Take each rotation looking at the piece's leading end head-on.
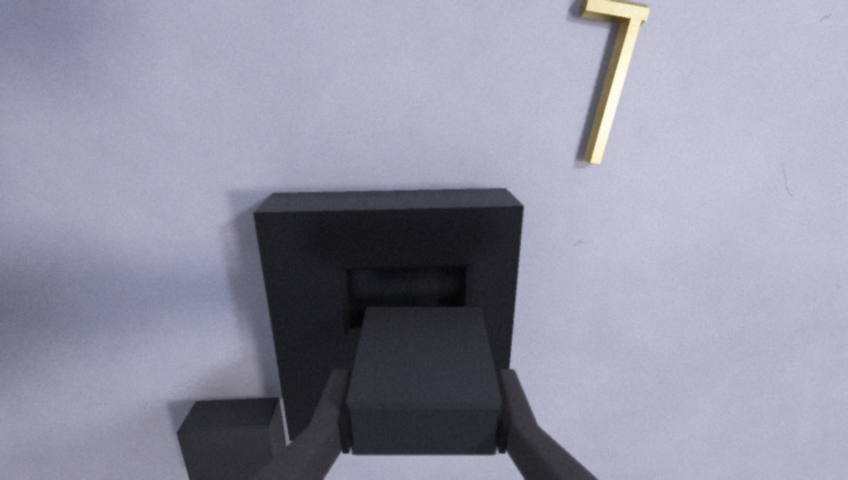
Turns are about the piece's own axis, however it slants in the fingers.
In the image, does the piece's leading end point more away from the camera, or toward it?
Away
